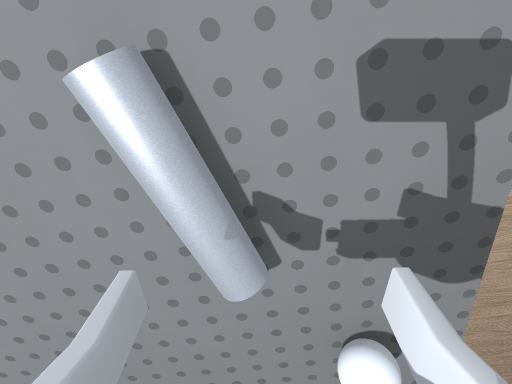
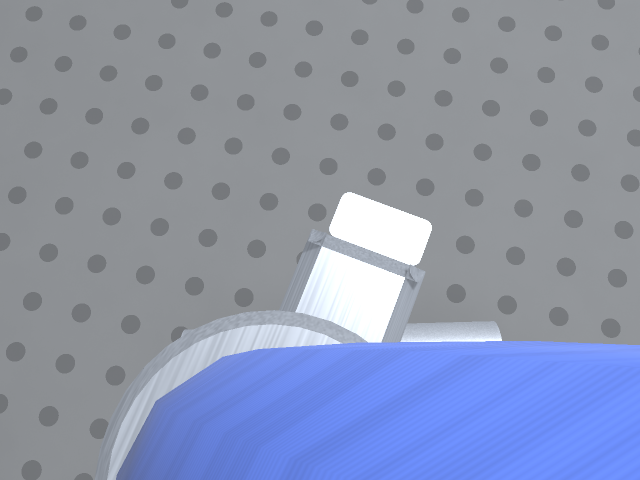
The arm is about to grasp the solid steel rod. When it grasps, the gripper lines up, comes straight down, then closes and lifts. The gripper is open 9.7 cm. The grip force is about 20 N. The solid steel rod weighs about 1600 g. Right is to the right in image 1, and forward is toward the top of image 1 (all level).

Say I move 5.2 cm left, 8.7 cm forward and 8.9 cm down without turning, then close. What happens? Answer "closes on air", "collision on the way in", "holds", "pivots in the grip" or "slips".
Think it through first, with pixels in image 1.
Open fingertips: [73, 40] and [256, 35]
Their height above the table: 0.9 cm
Way in: clear.
The fingers overlap it by 3.1 cm from their tips.
They meet a corner or a slope.
That's too steep for friction to hold.
Answer: slips

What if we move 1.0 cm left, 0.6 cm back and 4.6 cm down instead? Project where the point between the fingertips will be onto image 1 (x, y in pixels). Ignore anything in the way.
[244, 230]

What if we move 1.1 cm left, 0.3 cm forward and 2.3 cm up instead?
[231, 340]

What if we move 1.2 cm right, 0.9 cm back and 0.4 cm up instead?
[293, 314]

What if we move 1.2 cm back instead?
[262, 310]

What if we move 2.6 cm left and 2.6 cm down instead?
[208, 246]

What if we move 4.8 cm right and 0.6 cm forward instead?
[388, 279]

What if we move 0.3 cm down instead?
[263, 283]
